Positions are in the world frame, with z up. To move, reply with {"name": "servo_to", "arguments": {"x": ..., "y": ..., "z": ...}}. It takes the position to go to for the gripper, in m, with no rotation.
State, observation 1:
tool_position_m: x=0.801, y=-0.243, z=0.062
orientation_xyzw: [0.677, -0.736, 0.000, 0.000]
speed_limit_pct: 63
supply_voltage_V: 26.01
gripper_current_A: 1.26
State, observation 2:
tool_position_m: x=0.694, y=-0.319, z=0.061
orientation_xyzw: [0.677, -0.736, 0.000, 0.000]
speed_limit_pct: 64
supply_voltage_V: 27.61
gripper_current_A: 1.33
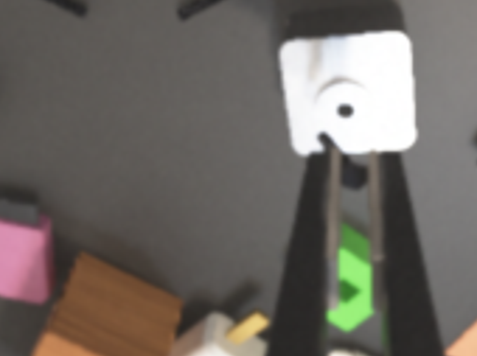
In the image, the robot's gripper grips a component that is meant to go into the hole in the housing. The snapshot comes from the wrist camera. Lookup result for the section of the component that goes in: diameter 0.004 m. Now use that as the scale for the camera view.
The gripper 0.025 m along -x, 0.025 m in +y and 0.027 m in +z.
{"name": "servo_to", "arguments": {"x": 0.669, "y": -0.294, "z": 0.088}}
